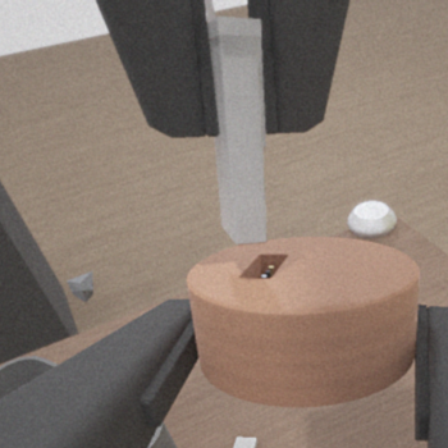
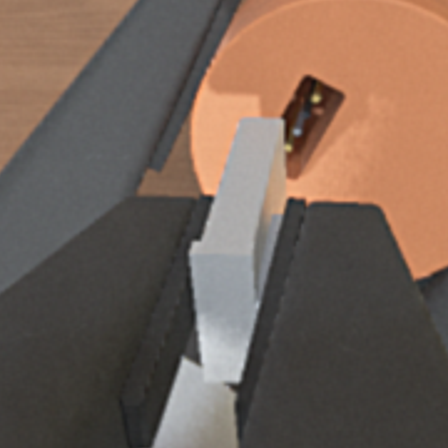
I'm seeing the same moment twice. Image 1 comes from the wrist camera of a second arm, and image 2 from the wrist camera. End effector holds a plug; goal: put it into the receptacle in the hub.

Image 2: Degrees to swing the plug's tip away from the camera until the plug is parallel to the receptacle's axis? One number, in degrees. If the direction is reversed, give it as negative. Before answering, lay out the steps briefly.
If it were straight, the plug would be seen about 30° from end-on
It's seen about 29° from end-on
Its back end leans 30 - 29 = 1° towards the camera, so its tip points away from the camera
Answer: -1
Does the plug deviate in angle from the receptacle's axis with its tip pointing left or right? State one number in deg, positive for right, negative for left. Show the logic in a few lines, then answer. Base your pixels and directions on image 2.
Tip at (264, 168)
20 mm back along its center line: (241, 263)
If it were straight, that would be at (234, 265)
The difference has a component of 6.1 px right
At about 10.12 px/mm, that's 6.1 / 10.12 = 0.6 mm
Its back end leans asin(0.6 / 20) = 2° that way, so its tip points left
Answer: -2
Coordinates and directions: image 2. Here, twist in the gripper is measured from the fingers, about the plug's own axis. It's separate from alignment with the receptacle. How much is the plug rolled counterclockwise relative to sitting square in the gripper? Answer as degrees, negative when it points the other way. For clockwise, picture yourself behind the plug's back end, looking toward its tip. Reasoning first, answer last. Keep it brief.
Across its tip, its midline runs from (242, 167) to (285, 168)
Square in the fingers, that would run from (242, 167) to (285, 168)
So it's rolled about 0°
Answer: 0
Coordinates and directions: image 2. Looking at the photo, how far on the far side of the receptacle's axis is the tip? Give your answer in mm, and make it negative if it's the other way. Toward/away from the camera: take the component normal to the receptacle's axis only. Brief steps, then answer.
Image 2: tip at (264, 168), receptacle at (300, 129)
Image 1: tip at (243, 234), receptacle at (265, 265)
Let g be the gap along the axis, d the offset away from image 2's camera, and s the offset to the right in image 2
s ≈ -2.8 mm
In image 2 it looks 5.3 mm out along the axis: 0.47 g + 0.88 d + 0.02 s = 5.3
In image 1 it looks 5.1 mm out along the axis: 0.95 g - 0.31 d - 0.03 s = 5.1
Solving: g = 6.2 mm, d = 2.8 mm
Answer: 2.8
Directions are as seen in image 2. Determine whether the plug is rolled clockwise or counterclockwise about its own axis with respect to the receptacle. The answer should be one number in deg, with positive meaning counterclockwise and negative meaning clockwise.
29
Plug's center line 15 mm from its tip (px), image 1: (236, 136)
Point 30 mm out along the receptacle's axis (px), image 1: (248, 70)
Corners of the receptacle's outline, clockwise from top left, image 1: (259, 253), (289, 254), (270, 279), (237, 278)
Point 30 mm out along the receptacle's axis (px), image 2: (261, 273)
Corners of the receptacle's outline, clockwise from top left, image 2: (304, 72), (347, 94), (295, 183), (255, 162)
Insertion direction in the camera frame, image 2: [0.11, -0.57, 0.81]
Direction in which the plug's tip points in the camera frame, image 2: [0.07, -0.56, 0.82]
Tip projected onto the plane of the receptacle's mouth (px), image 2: (272, 143)
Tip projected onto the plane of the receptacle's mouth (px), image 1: (247, 271)
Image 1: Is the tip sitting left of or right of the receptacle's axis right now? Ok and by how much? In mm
3.0 mm left
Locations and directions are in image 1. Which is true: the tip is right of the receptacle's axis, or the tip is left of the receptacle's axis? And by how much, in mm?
3.0 mm left
